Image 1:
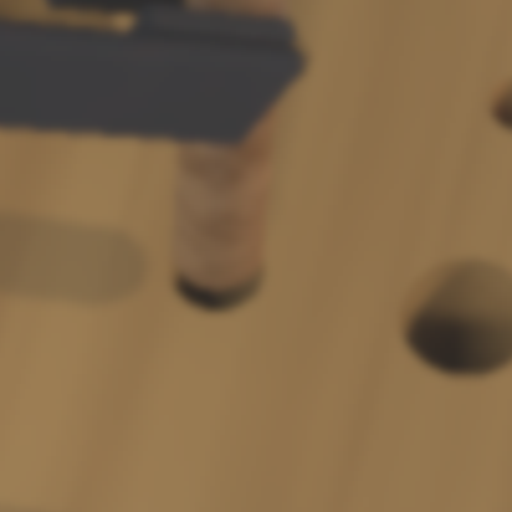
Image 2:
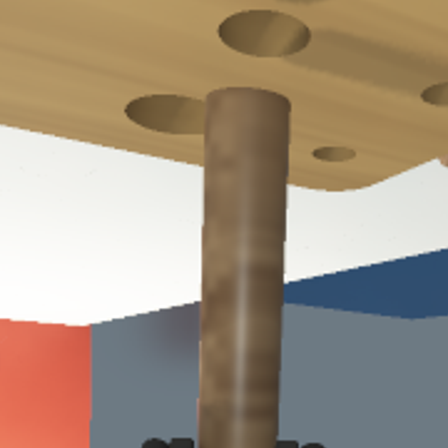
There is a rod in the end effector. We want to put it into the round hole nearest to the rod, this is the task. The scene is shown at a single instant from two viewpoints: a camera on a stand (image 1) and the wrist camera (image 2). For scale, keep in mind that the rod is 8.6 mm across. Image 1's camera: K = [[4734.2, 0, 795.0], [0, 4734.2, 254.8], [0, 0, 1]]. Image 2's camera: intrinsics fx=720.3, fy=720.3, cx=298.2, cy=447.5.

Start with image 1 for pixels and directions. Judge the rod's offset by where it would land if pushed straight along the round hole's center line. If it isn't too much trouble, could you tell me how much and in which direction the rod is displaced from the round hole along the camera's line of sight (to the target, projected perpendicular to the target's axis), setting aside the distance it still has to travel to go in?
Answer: 1.5 mm toward the camera
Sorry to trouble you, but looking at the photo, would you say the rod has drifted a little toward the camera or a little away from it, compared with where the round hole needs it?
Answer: toward
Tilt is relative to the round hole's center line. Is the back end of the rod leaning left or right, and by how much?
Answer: Right, 5.4°
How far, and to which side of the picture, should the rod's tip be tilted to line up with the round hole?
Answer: 5.4° to the right
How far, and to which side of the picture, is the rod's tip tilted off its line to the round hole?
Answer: 5.4° to the left
